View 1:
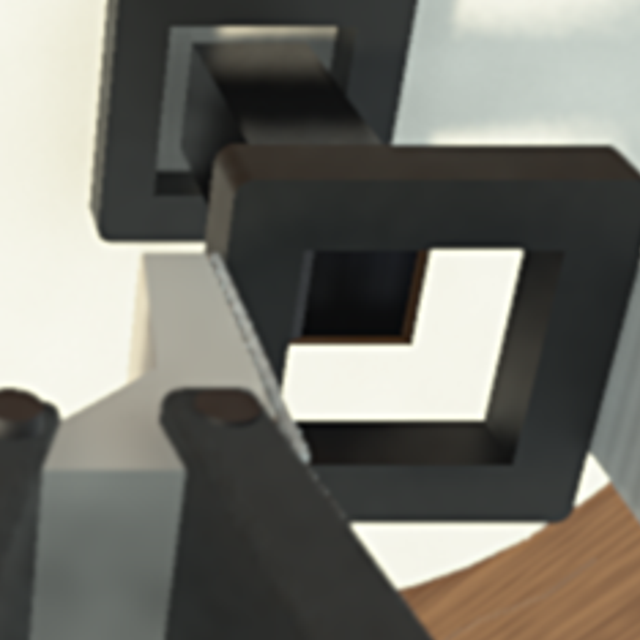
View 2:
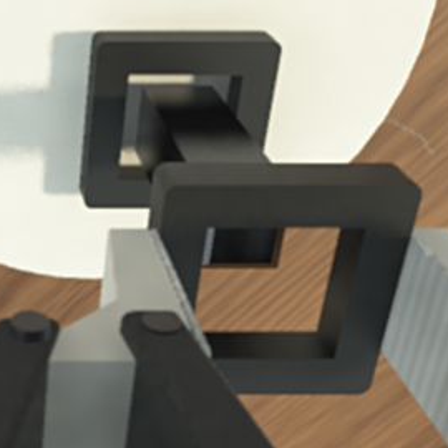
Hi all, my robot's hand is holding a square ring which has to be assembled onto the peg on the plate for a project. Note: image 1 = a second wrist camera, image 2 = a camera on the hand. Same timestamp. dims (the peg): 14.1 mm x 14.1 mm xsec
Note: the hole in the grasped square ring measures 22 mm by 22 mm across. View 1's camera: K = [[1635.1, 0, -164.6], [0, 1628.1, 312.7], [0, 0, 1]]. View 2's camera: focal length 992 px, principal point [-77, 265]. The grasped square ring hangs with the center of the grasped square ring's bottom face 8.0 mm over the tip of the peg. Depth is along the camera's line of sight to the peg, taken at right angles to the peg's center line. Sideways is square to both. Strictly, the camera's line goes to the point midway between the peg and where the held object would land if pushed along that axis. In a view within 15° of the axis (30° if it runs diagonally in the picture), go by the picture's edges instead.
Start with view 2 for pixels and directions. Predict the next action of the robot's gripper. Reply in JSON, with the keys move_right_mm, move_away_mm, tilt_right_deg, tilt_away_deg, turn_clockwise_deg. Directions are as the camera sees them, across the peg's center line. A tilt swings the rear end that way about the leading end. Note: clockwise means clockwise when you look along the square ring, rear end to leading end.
{"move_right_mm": 1.0, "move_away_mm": -1.3, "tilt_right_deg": 0, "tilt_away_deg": 0, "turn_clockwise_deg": 0}
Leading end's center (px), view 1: [386, 319]
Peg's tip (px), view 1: [358, 293]
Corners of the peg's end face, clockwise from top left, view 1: [314, 247], [420, 247], [402, 338], [299, 338]
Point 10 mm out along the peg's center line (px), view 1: [389, 345]
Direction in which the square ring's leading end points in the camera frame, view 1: [0.00, -0.49, 0.87]
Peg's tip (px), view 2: [244, 235]
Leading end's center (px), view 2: [257, 269]
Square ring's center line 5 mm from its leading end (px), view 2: [267, 286]
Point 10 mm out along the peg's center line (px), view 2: [263, 266]
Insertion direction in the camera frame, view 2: [0.00, -0.49, 0.87]
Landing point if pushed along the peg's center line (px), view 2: [242, 244]
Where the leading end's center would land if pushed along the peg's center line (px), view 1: [362, 278]
